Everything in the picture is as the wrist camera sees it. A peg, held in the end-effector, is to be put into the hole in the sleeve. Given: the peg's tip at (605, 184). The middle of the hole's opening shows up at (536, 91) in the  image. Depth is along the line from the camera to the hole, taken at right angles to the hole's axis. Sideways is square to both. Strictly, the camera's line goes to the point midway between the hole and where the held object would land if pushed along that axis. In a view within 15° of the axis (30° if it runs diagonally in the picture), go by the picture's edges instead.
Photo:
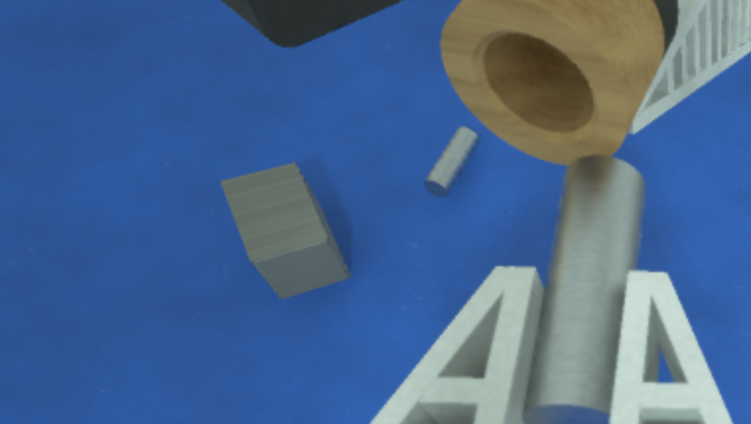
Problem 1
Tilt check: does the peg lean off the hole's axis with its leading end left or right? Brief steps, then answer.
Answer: Leading end at (605, 184)
30 mm back along its center line: (579, 369)
If it were straight, that would be at (522, 355)
The difference has a component of 56.4 px right
At about 8.4 px/mm, that's 56.4 / 8.4 = 6.7 mm
Its tail end leans asin(6.7 / 30) = 13° that way, so its leading end points left
=> left

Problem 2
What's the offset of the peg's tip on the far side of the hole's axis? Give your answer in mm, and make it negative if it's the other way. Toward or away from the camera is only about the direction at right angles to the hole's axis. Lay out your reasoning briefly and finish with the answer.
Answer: Leading end at (605, 184), hole at (536, 91)
Gap along the axis ≈ 1.6 mm
Pushed straight in, it lands at (609, 176)
Its miss has a component of 33.6 px away from the camera
Scale that way ≈ 4.88 px/mm
Offset = 33.6 / 4.88 = 6.9 mm
=> +6.9
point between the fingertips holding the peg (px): (591, 298)
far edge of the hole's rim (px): (521, 125)
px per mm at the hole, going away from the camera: 5.4
